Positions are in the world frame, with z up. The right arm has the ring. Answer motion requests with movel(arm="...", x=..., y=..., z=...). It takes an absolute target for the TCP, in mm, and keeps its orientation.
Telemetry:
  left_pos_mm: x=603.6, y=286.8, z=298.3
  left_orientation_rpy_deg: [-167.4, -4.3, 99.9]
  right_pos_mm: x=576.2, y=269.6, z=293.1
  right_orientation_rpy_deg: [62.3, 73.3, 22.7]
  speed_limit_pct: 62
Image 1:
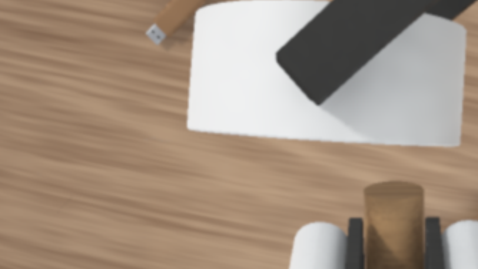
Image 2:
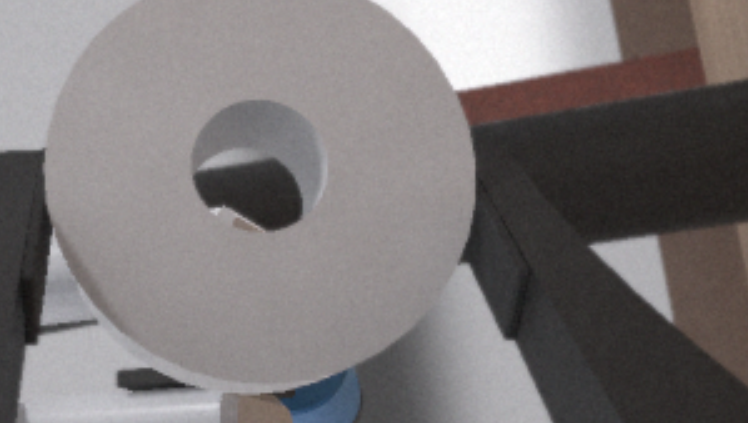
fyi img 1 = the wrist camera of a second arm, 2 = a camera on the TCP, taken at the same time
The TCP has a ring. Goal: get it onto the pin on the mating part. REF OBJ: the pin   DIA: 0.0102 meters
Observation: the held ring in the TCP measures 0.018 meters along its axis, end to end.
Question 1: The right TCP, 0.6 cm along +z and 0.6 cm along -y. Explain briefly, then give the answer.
Now at x=576.2, y=269.6, z=293.1
Move by x=0.0, y=-6.0, z=6.0
x: 576.2 + 0.0 = 576.2
y: 269.6 - 6.0 = 263.6
z: 293.1 + 6.0 = 299.1
Answer: movel(arm="right", x=576.2, y=263.6, z=299.1)
